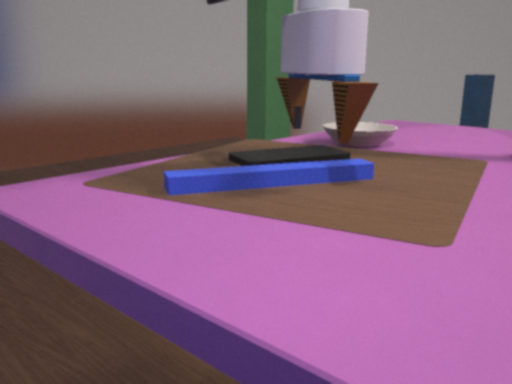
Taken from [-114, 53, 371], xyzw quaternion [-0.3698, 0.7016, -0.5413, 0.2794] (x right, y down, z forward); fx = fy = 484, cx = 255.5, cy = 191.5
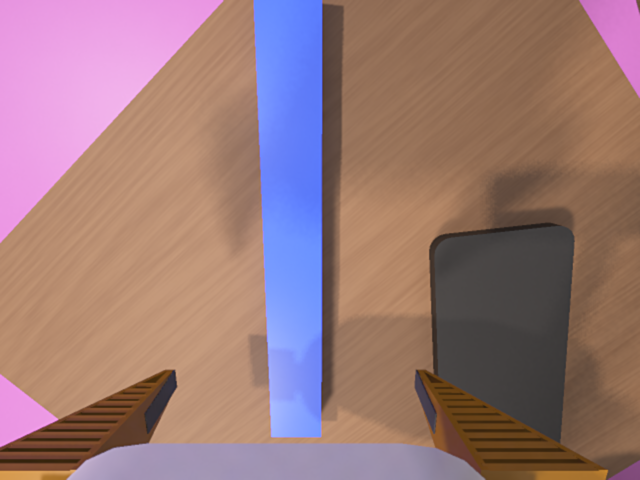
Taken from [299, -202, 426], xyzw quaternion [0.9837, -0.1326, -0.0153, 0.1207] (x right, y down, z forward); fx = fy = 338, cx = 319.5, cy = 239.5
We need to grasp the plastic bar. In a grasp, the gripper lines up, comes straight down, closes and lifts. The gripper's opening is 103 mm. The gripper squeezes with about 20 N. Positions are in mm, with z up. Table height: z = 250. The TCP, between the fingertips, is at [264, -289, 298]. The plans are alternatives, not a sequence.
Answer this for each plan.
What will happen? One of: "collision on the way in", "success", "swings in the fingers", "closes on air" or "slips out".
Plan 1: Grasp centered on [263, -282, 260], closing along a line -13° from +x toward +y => success
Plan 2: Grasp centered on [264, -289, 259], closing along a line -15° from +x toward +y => success
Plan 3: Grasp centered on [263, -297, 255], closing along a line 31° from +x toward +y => swings in the fingers
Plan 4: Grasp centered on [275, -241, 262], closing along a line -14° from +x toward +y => success
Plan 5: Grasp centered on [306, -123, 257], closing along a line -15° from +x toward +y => closes on air
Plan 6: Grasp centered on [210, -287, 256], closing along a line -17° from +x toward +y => collision on the way in
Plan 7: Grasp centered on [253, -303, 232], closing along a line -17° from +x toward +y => collision on the way in
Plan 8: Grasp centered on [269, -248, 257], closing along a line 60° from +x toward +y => collision on the way in
